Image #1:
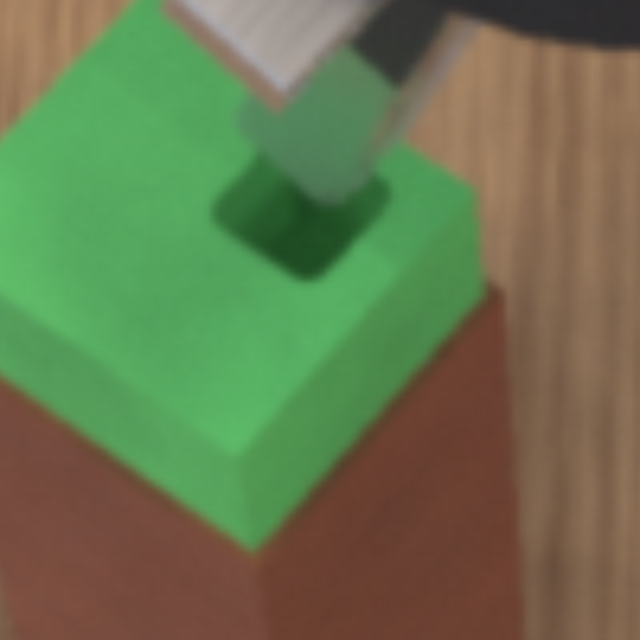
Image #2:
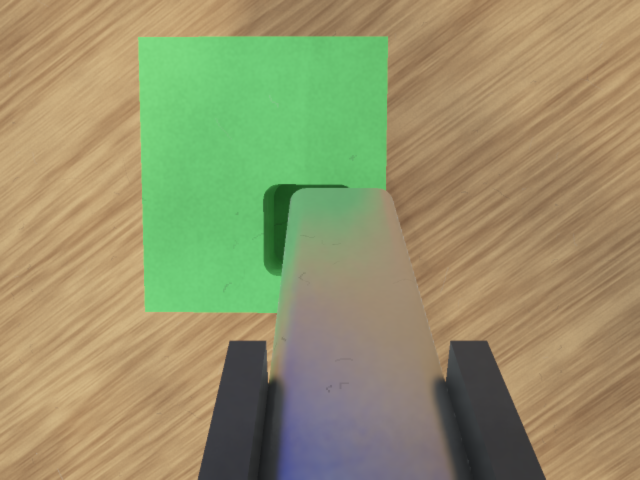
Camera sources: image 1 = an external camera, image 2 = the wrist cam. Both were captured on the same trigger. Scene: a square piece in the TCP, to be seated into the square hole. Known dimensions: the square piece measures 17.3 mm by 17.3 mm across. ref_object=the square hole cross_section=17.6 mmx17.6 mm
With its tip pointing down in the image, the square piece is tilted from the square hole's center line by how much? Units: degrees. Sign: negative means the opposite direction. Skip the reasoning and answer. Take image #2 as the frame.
-20

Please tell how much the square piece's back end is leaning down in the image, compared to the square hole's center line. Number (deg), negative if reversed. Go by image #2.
20

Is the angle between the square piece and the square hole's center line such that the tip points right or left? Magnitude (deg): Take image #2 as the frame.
left, 1°
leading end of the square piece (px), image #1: (323, 119)
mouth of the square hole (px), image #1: (301, 203)
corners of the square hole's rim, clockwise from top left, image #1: (291, 118), (402, 190), (311, 290), (200, 216)
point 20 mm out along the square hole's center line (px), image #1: (289, 115)
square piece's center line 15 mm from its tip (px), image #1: (351, 75)
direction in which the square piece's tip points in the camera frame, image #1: [-0.23, 0.26, 0.94]
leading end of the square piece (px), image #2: (340, 235)
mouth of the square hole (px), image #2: (309, 230)
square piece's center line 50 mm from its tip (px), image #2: (356, 454)
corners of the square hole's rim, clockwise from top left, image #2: (263, 184), (356, 184), (355, 276), (263, 276)
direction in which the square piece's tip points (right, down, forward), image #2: [0.00, -0.43, 0.90]
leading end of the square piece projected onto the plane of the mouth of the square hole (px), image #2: (340, 230)
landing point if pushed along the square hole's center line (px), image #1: (330, 170)
